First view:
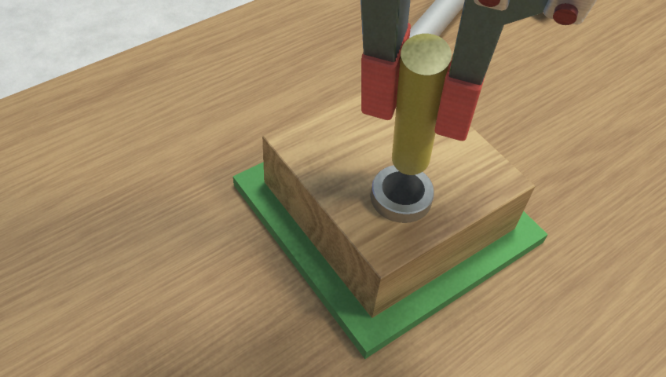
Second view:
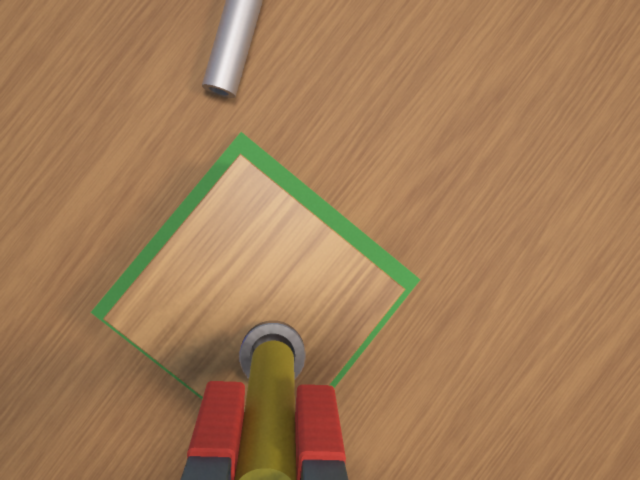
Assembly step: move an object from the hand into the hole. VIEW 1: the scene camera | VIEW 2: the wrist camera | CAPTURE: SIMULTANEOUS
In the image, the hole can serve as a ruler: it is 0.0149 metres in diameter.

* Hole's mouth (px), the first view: (403, 187)
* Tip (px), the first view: (410, 157)
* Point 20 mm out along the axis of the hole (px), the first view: (412, 149)
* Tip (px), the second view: (272, 359)
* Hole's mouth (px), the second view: (272, 356)
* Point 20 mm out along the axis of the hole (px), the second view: (272, 370)
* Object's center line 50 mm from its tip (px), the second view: (266, 471)
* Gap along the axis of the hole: 13.8 mm
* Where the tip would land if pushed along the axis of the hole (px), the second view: (272, 350)
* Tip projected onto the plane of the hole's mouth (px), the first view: (404, 183)
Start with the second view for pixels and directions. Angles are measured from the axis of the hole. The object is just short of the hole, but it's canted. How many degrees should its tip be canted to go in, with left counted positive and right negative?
+1.6°
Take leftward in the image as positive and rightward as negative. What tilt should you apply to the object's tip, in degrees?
1.6°
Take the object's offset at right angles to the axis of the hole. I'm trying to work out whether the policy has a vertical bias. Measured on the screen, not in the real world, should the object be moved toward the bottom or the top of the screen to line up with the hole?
Bottom
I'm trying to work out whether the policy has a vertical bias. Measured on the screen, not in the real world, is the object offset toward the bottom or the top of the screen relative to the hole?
Top
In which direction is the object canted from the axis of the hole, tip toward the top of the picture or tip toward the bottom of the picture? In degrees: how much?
Up, 14.8°
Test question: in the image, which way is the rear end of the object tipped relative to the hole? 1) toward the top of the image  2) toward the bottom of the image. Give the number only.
2
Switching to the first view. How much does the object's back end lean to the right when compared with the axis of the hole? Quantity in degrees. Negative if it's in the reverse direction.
-2.1
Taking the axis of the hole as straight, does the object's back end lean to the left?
Yes
